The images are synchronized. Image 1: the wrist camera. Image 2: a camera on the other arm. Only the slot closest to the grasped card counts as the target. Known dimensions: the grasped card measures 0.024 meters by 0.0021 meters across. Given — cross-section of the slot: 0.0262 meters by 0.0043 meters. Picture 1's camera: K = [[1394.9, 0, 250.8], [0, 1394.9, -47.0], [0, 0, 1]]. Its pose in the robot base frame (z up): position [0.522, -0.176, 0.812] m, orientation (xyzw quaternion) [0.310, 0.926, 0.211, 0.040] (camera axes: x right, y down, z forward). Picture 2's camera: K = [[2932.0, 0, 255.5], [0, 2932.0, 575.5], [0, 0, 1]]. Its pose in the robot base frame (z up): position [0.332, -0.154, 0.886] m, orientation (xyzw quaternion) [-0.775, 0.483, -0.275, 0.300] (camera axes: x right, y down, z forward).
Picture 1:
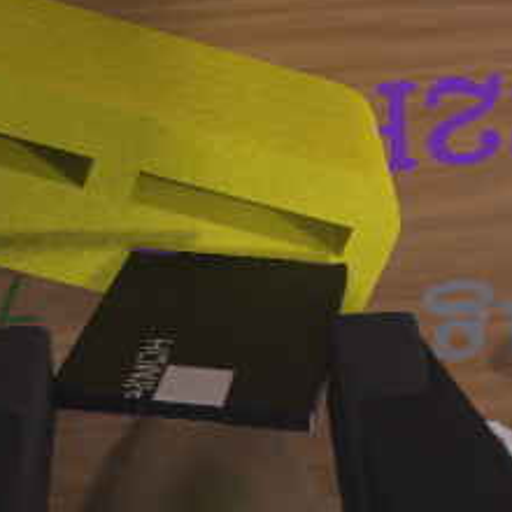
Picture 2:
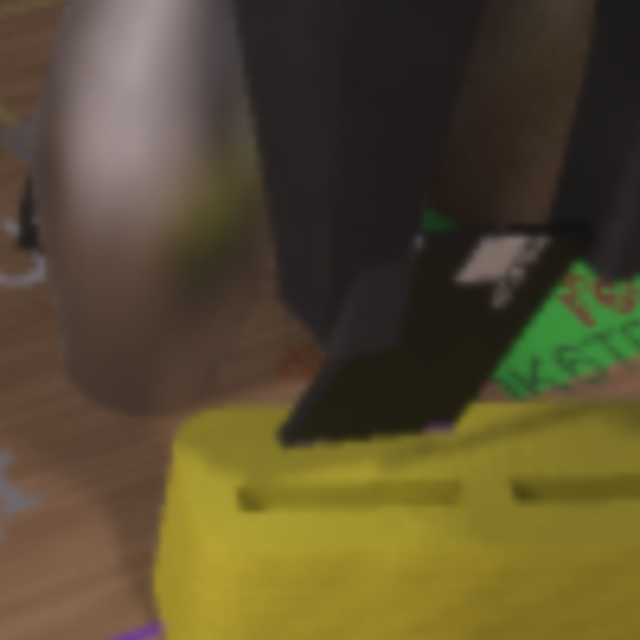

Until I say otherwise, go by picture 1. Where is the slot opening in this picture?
(241, 214)

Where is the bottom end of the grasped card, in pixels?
(239, 263)

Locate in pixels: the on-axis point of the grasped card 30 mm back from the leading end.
(183, 399)

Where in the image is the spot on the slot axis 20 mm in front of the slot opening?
(251, 328)

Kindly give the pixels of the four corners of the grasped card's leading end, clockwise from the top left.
(133, 246), (347, 263), (347, 281), (134, 264)

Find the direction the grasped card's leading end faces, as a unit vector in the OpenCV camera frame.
[0.16, -0.19, 0.97]

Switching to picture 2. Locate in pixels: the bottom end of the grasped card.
(364, 433)

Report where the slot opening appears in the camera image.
(353, 494)

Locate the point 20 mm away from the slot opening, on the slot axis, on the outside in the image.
(383, 352)

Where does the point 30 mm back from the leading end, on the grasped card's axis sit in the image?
(498, 245)

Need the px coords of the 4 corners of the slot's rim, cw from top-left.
(233, 485), (462, 479), (471, 504), (241, 511)

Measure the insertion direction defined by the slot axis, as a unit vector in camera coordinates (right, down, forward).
[-0.14, 0.73, 0.67]

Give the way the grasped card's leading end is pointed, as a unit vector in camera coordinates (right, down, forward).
[-0.43, 0.61, 0.67]

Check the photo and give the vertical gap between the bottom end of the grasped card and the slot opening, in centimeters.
0.78 cm

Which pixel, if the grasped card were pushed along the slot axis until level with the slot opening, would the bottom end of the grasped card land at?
(353, 487)

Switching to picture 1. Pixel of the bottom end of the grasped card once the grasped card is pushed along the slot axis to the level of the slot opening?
(236, 222)

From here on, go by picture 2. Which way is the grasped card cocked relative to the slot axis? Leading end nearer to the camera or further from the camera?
further

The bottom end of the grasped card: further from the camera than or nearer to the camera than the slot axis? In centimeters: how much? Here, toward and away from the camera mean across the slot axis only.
further, 0.12 cm

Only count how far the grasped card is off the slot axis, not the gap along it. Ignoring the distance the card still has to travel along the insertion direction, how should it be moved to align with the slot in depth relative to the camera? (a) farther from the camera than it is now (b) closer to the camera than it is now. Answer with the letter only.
b

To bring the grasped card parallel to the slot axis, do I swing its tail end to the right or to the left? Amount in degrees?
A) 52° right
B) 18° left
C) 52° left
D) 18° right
B

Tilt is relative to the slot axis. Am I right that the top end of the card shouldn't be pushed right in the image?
Yes

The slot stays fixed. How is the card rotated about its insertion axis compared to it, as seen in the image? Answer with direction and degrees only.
counterclockwise 20 degrees

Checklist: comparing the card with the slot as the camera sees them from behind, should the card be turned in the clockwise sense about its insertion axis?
Yes

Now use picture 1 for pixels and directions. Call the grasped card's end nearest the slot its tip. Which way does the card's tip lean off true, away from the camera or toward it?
Away

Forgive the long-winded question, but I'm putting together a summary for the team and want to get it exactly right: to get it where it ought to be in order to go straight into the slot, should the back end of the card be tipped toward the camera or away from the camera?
Away
